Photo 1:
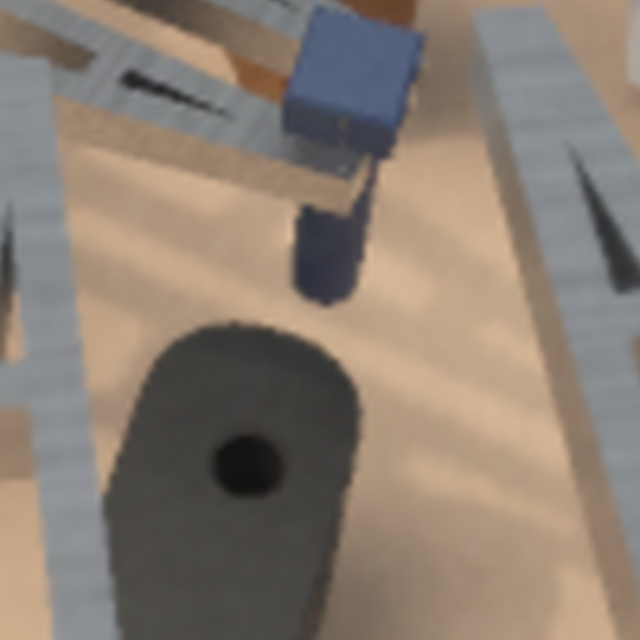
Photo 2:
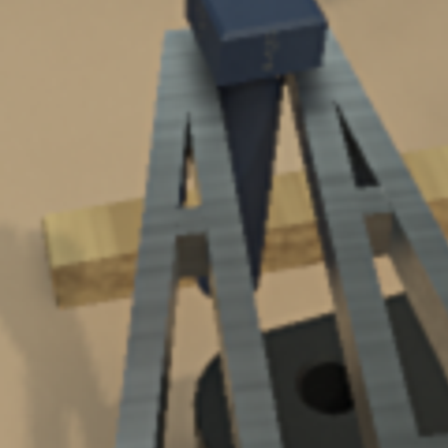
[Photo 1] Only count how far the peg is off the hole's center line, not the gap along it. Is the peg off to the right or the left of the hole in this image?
The right

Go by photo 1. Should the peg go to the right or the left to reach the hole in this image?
The left

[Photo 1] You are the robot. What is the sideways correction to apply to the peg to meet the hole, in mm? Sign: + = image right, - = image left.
-4.9 mm

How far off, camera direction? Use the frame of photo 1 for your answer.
11.1 mm too far from the camera.

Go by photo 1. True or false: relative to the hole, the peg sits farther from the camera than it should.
True

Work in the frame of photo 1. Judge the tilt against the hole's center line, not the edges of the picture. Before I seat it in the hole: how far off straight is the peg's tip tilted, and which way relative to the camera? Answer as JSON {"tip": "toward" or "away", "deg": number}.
{"tip": "away", "deg": 5}

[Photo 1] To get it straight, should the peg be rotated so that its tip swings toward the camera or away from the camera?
Toward the camera
